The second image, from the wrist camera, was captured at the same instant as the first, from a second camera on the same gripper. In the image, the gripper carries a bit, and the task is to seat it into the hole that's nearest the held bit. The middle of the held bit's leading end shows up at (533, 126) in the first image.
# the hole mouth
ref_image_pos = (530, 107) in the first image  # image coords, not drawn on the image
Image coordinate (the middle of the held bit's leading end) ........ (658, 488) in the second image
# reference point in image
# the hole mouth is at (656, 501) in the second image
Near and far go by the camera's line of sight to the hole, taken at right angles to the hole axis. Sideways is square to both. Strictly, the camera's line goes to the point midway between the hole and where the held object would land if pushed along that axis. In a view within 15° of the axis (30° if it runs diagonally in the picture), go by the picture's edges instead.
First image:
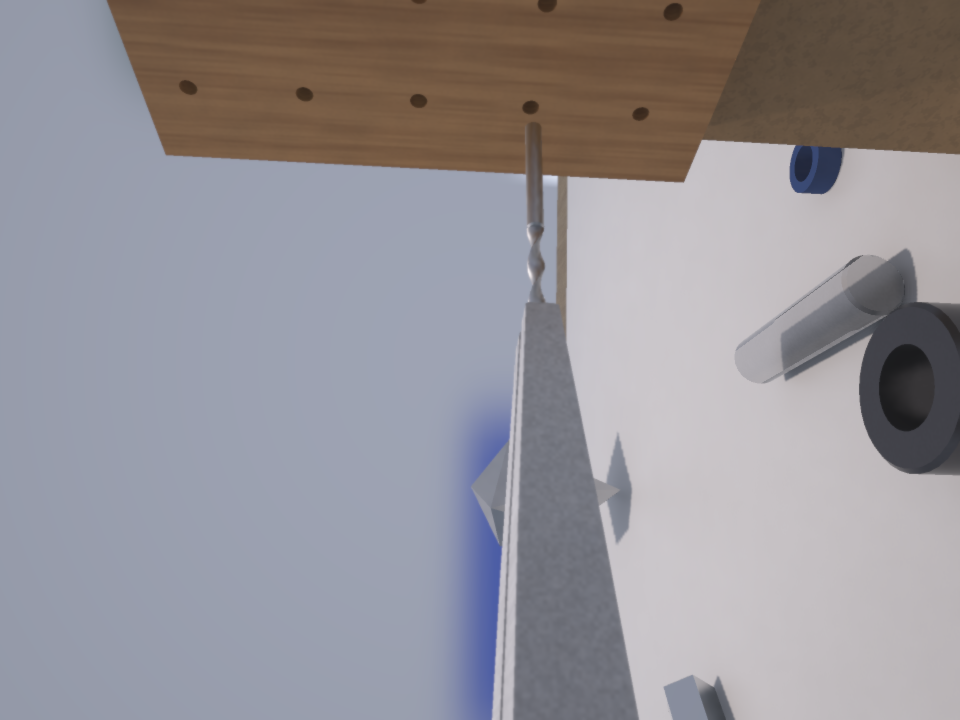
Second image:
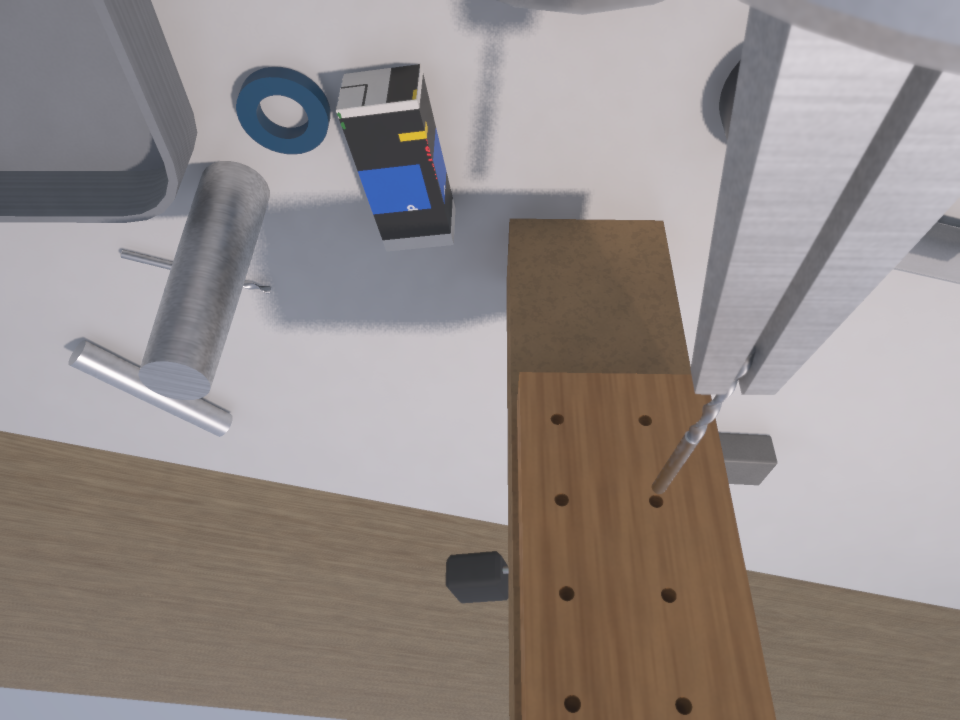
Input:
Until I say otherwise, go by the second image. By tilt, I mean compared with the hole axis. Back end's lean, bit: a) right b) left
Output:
a
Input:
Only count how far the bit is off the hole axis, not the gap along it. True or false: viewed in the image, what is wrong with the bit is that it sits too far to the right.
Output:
False
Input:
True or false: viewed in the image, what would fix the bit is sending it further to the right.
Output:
True
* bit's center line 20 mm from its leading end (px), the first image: (535, 214)
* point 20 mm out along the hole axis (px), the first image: (534, 183)
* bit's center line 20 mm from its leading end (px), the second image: (687, 444)
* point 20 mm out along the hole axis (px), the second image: (675, 458)
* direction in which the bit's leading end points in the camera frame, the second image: [-0.10, 0.58, 0.81]
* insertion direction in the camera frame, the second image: [0.00, 0.59, 0.81]
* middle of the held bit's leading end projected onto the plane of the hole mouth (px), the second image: (652, 500)
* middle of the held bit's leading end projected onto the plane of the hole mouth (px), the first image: (531, 104)
